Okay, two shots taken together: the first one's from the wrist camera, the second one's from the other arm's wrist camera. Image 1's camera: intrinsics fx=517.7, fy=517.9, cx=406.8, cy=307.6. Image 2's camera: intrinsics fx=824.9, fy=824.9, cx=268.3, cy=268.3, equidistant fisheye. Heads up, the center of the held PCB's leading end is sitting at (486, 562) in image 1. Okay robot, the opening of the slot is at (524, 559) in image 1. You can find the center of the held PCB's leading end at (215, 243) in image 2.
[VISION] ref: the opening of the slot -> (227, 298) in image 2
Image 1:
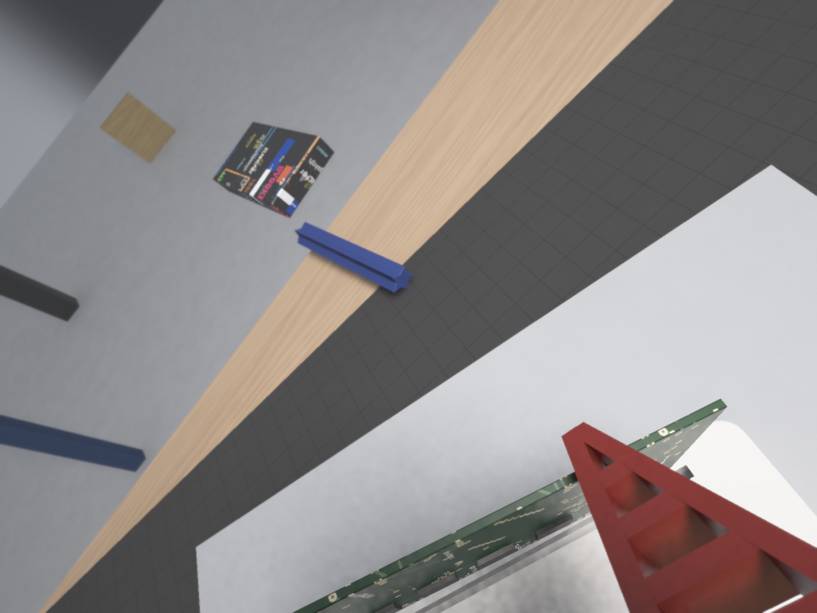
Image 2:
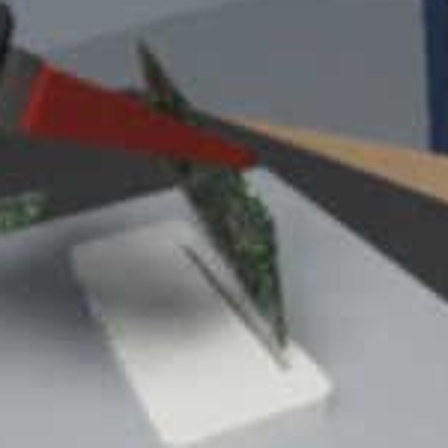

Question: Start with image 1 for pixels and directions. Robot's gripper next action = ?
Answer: Tilt the held PCB's back end 5.1° down in the image and 20.2° away from the camera, pivoting on its leading end. Move the held PCB 2.0 mm up in the image and 2.6 mm toward the camera. Then guide it straight in.
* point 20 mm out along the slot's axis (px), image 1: (494, 554)
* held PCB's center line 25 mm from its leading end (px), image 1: (479, 549)
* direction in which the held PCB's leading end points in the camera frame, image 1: [0.19, 0.51, 0.84]
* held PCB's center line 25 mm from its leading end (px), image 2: (206, 184)
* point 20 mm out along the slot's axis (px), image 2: (219, 242)
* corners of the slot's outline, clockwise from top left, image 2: (180, 247), (188, 244), (292, 366), (281, 370)
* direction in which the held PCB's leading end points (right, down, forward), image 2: [0.07, 0.67, 0.74]
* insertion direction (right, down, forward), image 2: [0.11, 0.89, 0.45]
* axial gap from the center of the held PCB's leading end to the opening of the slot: 18.4 mm
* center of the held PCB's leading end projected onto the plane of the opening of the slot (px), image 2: (223, 294)
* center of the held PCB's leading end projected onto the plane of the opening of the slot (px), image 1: (515, 566)
